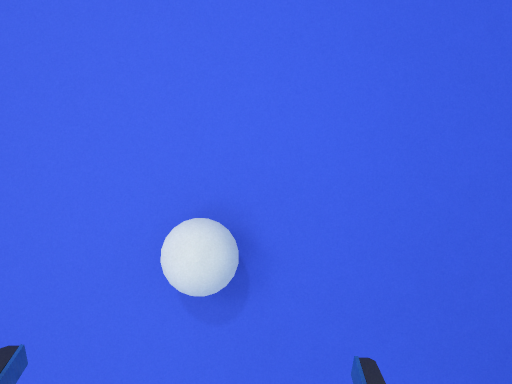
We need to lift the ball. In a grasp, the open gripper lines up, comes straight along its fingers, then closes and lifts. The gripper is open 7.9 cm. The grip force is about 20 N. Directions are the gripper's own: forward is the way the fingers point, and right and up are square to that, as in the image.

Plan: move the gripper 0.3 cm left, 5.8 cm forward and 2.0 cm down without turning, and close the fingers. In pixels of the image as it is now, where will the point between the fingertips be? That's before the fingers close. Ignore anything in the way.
[202, 285]

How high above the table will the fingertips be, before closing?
3.6 cm

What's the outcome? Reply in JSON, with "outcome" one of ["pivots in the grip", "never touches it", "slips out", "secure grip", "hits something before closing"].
{"outcome": "never touches it"}
